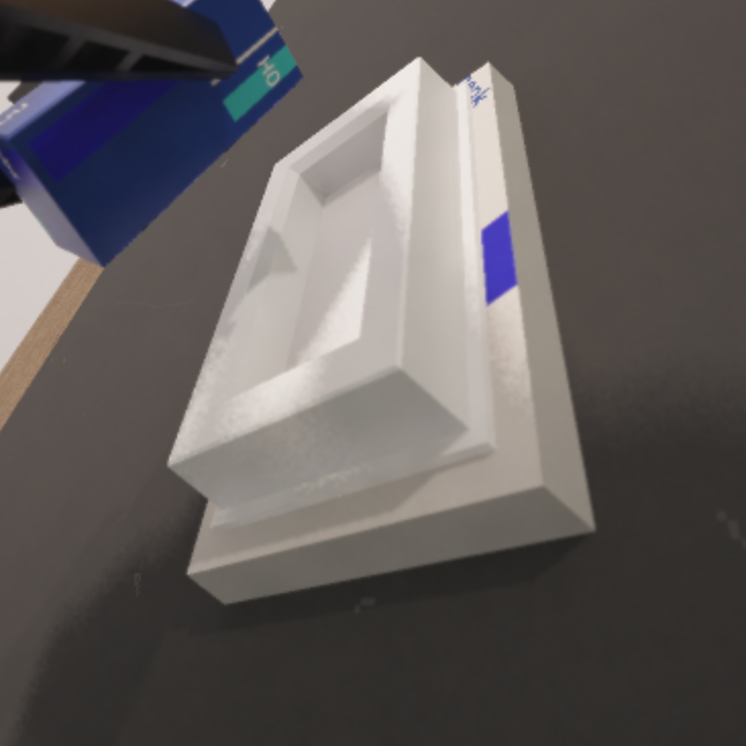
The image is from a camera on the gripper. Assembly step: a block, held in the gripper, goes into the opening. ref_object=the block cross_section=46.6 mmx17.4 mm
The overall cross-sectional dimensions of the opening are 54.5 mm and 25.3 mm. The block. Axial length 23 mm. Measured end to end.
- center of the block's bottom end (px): (186,160)
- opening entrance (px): (312,227)
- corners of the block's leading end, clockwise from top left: (61,247), (244,84), (301,80), (105,267)
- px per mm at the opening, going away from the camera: 2.3
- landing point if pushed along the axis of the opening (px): (286,248)
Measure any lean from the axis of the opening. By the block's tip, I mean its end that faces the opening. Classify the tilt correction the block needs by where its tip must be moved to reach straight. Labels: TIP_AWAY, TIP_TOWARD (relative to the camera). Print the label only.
TIP_TOWARD
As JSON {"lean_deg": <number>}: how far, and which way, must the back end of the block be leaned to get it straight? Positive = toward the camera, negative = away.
{"lean_deg": -12}
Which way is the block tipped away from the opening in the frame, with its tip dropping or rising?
dropping
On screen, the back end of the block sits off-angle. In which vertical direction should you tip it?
Down
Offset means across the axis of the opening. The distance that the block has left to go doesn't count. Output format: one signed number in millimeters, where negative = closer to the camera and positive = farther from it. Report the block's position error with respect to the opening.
3
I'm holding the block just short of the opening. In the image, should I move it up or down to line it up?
up
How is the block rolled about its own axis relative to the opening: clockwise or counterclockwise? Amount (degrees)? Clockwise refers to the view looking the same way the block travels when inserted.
clockwise, 30°
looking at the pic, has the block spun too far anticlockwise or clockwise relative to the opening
clockwise
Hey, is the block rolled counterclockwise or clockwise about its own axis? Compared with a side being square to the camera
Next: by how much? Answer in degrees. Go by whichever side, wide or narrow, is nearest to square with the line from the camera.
counterclockwise, 24°
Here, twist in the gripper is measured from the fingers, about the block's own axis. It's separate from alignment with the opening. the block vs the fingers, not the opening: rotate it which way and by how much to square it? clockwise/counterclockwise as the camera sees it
counterclockwise, 30°
